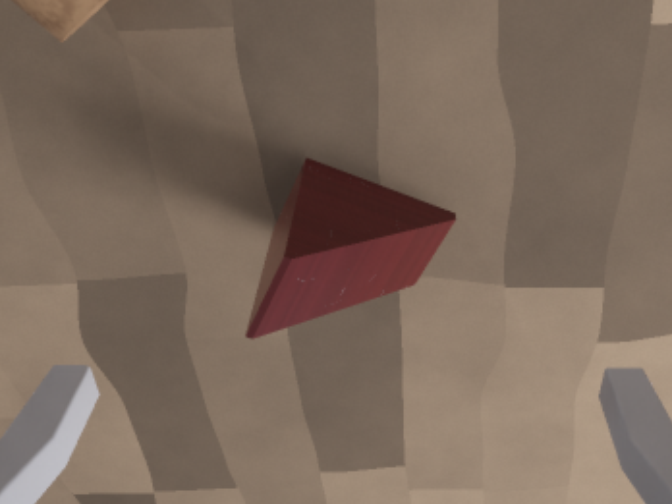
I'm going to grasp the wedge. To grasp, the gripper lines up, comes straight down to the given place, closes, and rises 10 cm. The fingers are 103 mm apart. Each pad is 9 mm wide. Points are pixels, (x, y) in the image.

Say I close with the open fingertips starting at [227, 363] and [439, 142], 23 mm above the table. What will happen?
It's held firmly, and lifts cleanly.
